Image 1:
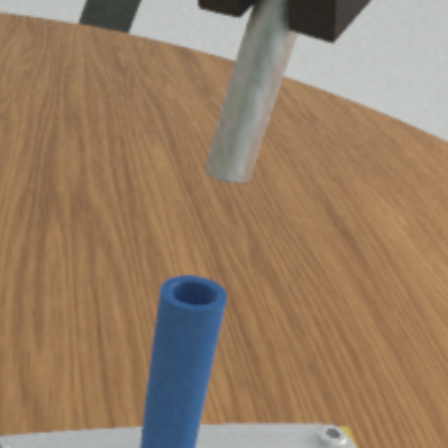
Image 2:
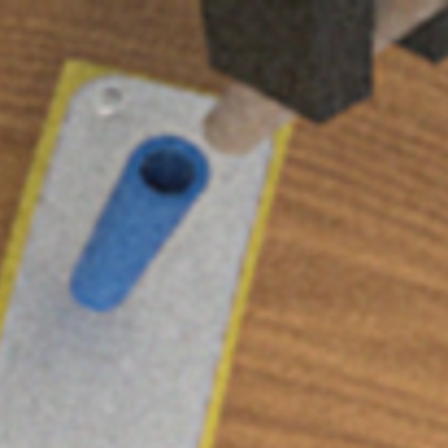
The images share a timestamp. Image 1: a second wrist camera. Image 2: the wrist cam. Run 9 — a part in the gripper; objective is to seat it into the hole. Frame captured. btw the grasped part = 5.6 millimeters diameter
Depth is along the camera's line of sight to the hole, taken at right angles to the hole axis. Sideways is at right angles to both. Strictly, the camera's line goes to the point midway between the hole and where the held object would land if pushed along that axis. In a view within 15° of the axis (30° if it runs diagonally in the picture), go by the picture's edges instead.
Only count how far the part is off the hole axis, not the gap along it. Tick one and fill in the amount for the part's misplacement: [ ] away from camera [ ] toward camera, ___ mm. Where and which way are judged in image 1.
Away from camera, 2.8 mm
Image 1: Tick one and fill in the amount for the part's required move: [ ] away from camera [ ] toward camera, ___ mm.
Toward camera, 2.8 mm
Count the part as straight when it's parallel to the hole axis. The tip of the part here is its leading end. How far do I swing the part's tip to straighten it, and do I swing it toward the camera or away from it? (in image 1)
4°, away from the camera
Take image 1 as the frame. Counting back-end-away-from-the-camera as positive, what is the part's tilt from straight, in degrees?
4 degrees
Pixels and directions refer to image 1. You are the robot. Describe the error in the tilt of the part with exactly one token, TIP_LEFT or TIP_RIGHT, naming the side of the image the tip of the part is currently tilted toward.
TIP_LEFT
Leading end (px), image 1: [226, 176]
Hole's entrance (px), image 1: [194, 292]
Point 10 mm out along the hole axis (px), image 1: [207, 226]
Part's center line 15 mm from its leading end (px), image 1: [261, 63]
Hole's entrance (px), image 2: [168, 170]
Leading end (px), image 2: [231, 130]
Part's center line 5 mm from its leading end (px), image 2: [250, 112]
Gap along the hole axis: 16.1 mm
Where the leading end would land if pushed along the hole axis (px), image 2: [187, 190]
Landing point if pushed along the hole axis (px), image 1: [204, 283]
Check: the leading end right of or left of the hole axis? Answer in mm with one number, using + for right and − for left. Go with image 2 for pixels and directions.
+2.8
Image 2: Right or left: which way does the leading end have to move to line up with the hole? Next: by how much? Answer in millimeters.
2.8 mm left
